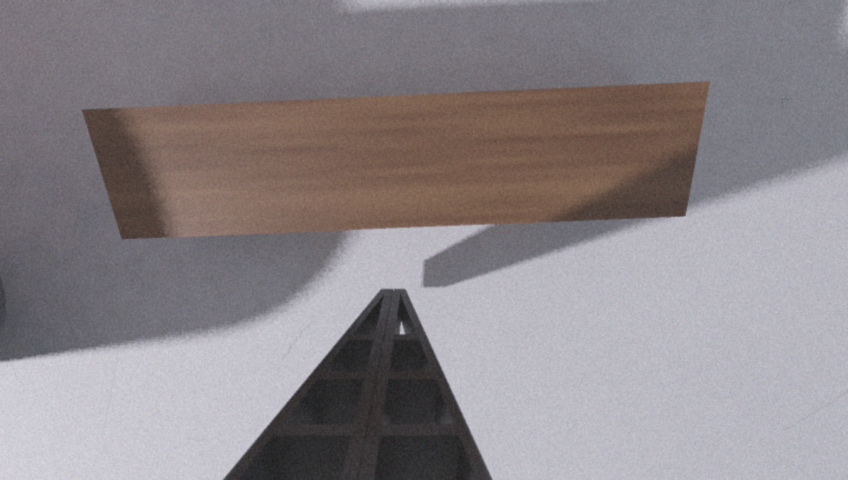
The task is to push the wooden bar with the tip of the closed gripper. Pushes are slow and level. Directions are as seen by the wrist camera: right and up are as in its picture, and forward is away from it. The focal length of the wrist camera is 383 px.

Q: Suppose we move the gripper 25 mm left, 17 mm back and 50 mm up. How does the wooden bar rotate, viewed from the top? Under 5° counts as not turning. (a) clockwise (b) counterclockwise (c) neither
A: a

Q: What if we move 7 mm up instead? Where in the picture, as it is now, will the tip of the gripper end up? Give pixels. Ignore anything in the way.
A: [393, 279]

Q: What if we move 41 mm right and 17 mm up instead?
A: [522, 246]
